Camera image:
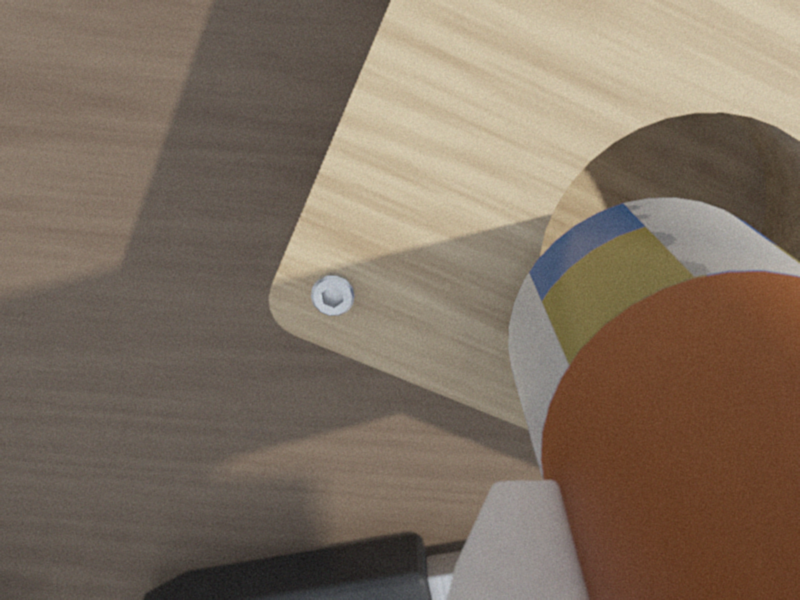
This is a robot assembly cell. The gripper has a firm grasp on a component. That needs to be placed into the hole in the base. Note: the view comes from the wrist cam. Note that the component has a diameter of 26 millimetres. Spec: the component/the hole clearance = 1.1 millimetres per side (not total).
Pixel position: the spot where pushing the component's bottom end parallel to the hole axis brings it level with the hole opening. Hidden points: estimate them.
(643, 326)

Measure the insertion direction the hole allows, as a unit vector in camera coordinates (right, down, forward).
[0.00, -0.36, 0.93]

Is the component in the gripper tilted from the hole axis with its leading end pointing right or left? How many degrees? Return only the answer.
0°

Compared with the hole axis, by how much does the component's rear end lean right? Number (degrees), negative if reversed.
0

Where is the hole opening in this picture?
(691, 266)

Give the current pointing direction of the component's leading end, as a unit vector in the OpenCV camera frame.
[0.00, -0.36, 0.93]

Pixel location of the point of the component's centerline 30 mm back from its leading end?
(783, 529)

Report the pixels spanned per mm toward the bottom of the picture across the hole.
10.4

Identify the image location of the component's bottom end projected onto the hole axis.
(697, 272)

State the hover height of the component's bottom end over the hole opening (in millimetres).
1.6 mm

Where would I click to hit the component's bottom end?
(648, 333)

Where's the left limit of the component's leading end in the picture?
(508, 333)

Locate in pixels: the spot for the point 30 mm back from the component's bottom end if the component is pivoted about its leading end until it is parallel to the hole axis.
(783, 529)

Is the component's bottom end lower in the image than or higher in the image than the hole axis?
lower

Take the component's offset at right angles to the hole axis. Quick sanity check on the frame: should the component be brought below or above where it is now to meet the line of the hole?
Above

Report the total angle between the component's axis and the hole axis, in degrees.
0°
